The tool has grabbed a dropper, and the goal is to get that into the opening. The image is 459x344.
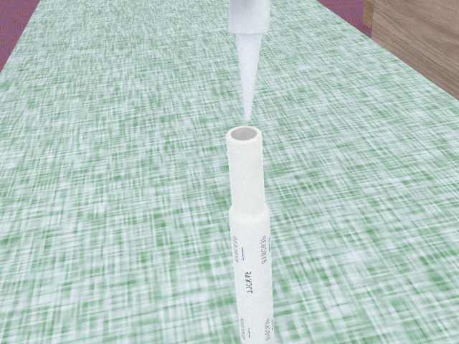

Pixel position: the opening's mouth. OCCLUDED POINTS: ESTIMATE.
(243, 133)

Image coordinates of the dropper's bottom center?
(247, 120)

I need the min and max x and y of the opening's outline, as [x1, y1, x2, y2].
[230, 127, 257, 140]

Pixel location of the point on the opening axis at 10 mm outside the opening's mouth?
(242, 112)

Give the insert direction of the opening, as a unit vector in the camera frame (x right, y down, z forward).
[0.07, 0.83, 0.55]

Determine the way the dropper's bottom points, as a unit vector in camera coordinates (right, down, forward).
[0.00, 0.89, 0.46]

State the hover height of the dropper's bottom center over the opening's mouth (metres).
0.0051

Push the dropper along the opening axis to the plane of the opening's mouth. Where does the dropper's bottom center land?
(248, 130)

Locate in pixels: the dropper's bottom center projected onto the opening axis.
(243, 122)

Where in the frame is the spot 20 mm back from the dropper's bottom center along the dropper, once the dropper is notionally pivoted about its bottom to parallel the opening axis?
(244, 75)

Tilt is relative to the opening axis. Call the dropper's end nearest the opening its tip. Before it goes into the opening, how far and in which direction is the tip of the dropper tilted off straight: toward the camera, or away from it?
6° toward the camera

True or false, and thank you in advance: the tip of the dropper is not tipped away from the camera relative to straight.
True

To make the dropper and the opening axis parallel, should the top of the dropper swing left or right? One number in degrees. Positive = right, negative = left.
-4

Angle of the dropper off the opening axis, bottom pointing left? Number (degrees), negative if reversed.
+4

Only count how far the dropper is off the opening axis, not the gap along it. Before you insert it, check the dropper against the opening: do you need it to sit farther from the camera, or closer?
Closer

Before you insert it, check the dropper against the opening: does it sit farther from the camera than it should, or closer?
Farther
